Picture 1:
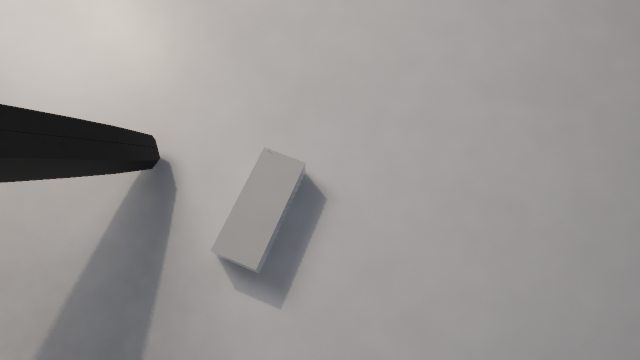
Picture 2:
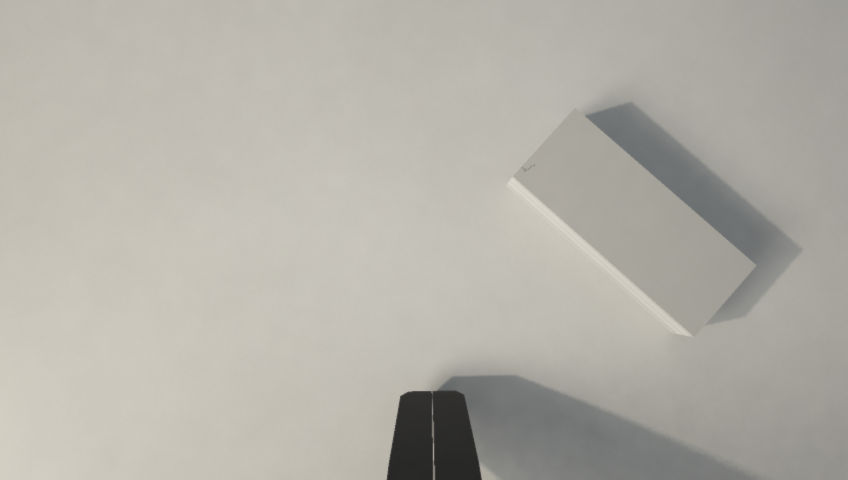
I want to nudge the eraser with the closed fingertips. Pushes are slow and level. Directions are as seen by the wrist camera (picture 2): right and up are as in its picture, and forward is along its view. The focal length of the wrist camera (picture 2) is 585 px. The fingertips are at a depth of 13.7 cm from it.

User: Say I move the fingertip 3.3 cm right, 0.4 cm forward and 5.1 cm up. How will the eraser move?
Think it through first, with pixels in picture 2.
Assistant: The push goes from (432, 397) to (569, 182).
In picture 2, it goes mostly up.
The center of mass is at (625, 223).
The push's line passes left of the center of mass.
Pushing up, left of the center of mass, turns it clockwise.
Answer: It slides, and turns clockwise by about 25° (seen from above).
